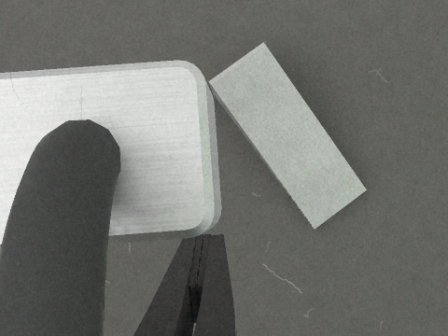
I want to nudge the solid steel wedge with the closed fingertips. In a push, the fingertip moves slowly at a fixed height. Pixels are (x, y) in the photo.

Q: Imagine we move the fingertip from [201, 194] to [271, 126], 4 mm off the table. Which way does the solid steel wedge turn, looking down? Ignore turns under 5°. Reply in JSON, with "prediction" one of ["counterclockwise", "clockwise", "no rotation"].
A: {"prediction": "no rotation"}
